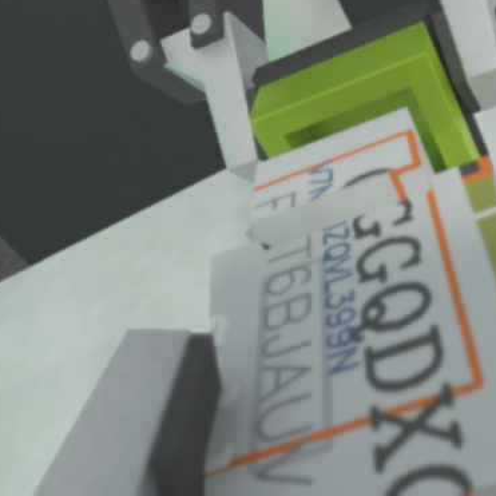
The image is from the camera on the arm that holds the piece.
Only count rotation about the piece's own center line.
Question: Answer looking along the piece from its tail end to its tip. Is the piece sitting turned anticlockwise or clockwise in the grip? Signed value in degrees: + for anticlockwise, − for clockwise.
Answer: 22
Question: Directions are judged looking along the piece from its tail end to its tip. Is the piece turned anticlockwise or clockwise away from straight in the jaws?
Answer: anticlockwise
